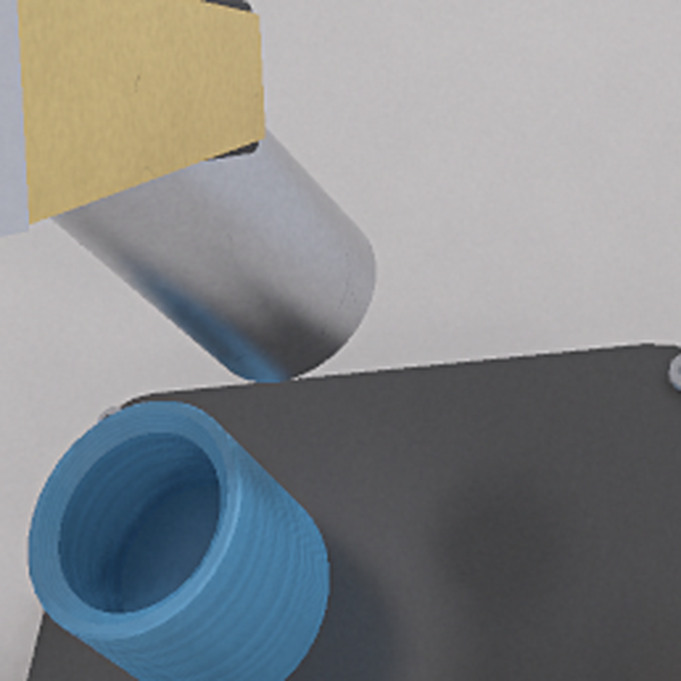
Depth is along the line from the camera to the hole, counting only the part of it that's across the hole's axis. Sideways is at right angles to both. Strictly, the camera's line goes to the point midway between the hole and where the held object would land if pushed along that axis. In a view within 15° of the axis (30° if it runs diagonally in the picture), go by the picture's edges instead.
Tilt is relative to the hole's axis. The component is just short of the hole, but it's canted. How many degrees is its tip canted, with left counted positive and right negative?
-4°

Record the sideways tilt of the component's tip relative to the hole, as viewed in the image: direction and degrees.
Right, 4°

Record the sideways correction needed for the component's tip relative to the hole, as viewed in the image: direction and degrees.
Left, 4°

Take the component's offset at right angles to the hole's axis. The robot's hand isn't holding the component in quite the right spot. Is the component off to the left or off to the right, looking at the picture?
It's off to the right.

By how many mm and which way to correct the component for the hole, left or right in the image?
31.6 mm left
